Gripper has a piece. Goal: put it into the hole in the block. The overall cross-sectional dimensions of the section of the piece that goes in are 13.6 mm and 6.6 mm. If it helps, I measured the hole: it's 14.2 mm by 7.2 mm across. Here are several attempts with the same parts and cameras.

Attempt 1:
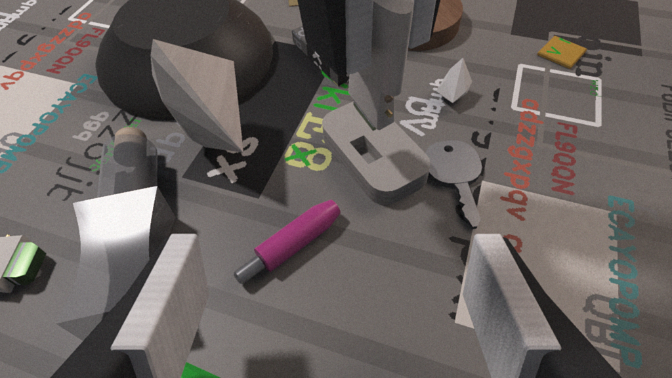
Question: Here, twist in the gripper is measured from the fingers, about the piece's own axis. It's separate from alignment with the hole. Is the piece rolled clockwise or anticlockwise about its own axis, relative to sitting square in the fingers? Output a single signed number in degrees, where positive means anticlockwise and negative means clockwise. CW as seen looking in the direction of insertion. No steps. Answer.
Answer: 1
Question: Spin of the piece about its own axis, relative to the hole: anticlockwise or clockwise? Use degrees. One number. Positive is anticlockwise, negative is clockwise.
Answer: 0
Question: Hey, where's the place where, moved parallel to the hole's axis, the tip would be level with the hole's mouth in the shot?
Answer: x=369, y=152
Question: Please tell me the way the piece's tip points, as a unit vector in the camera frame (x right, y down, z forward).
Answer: [0.05, 0.40, 0.91]

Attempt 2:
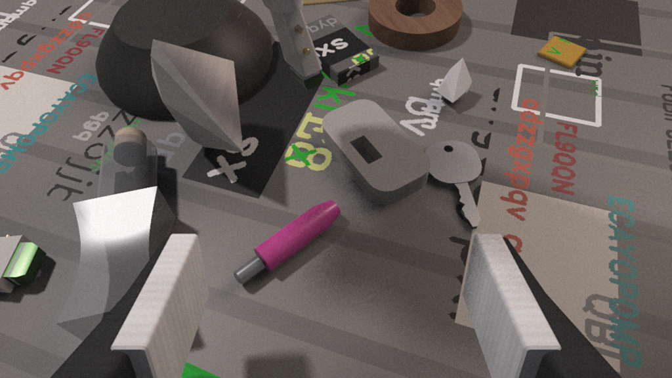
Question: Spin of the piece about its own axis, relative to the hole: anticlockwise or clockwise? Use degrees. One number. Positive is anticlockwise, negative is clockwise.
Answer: -4
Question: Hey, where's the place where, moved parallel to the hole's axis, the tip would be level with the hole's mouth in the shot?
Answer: x=314, y=135
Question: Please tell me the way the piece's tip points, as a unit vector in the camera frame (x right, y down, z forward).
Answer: [0.25, 0.72, 0.64]

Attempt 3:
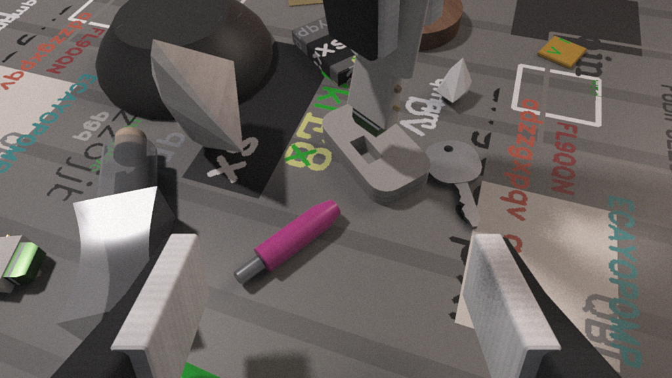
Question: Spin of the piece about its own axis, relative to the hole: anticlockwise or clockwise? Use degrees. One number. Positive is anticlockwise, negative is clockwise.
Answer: 12
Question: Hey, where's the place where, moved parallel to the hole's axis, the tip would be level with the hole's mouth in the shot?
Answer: x=369, y=153
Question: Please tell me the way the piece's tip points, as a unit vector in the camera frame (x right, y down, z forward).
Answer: [-0.05, 0.65, 0.76]

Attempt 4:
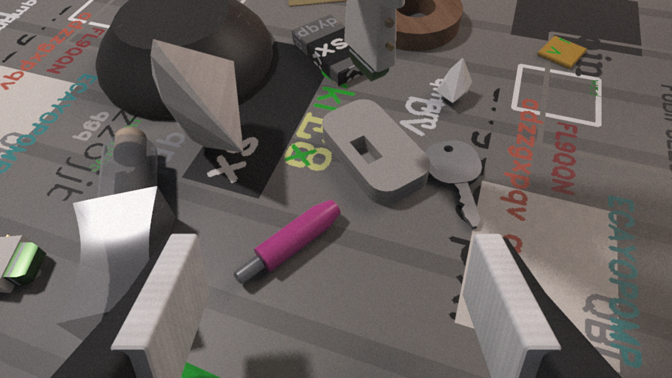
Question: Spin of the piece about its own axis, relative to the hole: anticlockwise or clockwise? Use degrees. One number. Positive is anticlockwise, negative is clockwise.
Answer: 0
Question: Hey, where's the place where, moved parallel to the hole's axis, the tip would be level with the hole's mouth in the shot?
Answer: x=366, y=149
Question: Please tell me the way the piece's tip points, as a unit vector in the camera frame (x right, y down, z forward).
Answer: [0.03, 0.59, 0.81]

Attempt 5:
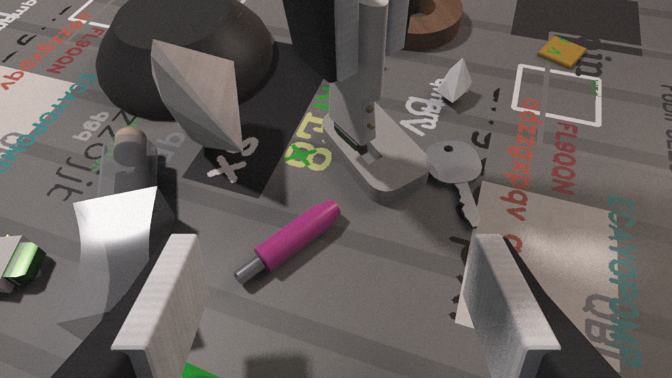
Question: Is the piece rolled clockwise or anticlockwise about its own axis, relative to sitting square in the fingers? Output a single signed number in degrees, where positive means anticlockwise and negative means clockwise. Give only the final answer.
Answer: 0
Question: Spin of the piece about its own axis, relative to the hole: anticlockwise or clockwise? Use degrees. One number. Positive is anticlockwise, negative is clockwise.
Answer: 6
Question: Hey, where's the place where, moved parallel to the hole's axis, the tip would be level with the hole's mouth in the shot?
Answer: x=352, y=158
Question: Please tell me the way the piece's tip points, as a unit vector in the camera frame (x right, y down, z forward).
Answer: [0.03, 0.59, 0.81]
